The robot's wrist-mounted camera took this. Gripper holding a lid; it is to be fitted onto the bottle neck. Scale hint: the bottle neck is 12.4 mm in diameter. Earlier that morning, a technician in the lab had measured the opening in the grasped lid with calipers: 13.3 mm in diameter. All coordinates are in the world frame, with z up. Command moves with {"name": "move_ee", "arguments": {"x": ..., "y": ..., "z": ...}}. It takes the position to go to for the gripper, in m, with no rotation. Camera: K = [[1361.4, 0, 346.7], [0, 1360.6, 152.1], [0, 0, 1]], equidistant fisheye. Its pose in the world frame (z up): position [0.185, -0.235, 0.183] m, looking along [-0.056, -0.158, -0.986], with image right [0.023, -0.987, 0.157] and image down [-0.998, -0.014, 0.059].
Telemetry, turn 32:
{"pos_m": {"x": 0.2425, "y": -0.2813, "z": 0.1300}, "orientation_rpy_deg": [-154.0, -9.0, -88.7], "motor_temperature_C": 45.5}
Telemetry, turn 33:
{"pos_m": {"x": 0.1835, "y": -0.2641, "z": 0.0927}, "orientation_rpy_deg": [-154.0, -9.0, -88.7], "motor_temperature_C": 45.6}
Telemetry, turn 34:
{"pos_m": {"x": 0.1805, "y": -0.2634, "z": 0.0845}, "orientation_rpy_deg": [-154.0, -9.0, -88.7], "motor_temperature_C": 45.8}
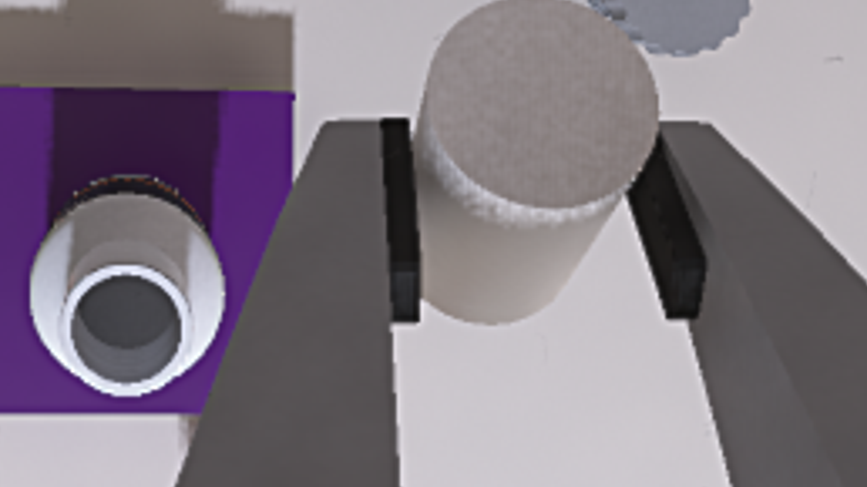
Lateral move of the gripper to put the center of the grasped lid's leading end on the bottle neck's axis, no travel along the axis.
{"name": "move_ee", "arguments": {"x": 0.1704, "y": -0.2334, "z": 0.0845}}
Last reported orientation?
[-154.0, -9.0, -88.7]
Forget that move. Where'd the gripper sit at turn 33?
{"x": 0.1835, "y": -0.2641, "z": 0.0927}
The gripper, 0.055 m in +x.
{"name": "move_ee", "arguments": {"x": 0.2355, "y": -0.2634, "z": 0.0845}}
